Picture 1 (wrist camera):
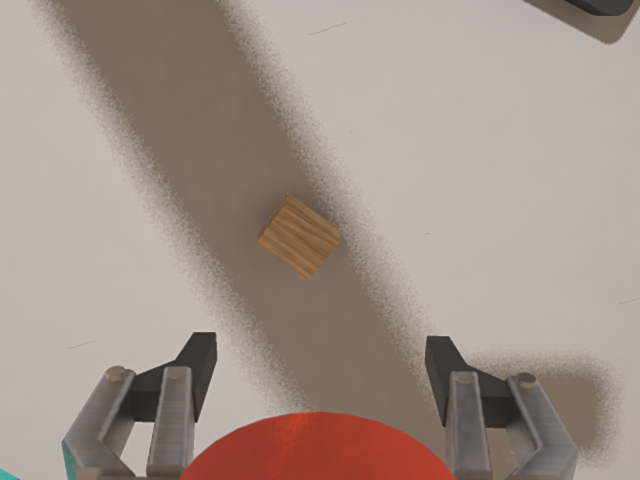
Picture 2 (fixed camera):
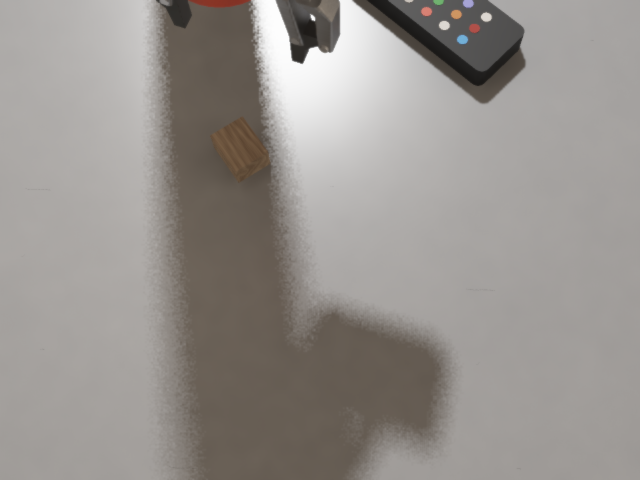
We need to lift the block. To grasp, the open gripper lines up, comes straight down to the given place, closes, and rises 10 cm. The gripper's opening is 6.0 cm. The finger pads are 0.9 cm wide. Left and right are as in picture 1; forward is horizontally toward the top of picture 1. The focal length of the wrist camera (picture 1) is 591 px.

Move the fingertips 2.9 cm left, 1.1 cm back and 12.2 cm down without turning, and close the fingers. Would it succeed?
No.
